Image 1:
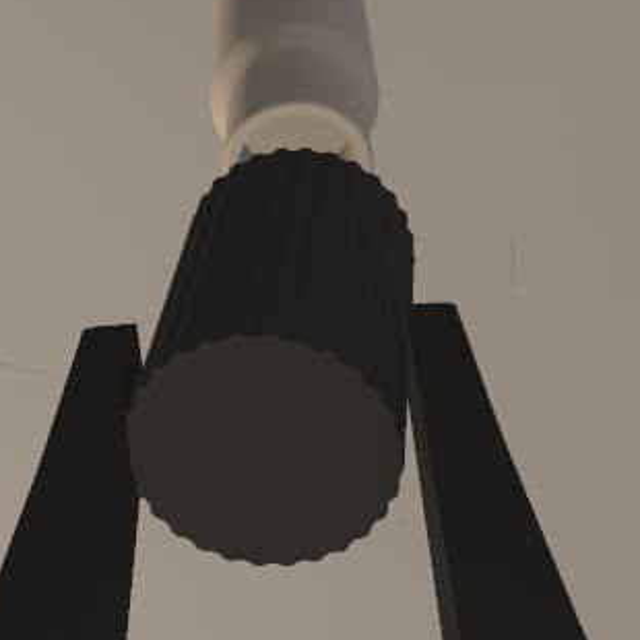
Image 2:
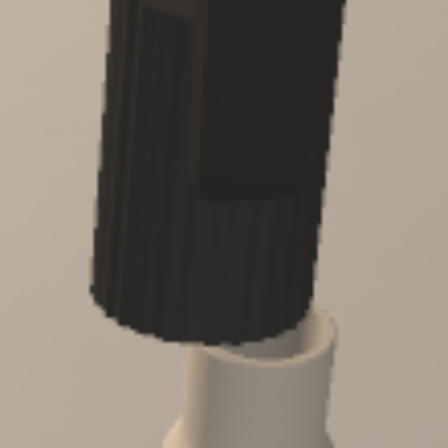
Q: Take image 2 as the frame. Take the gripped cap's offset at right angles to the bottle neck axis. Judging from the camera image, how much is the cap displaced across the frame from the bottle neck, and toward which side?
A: 5.8 mm toward the left

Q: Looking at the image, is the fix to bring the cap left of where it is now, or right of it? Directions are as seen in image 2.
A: The fix is to bring it right.

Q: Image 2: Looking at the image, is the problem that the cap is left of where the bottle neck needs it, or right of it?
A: It's left of it.

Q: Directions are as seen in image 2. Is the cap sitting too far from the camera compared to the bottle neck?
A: No

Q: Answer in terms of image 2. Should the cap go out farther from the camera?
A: Yes

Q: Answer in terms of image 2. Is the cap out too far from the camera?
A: No

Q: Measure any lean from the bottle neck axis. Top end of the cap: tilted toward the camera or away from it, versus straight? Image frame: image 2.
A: Away

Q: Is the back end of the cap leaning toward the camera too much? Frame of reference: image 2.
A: No
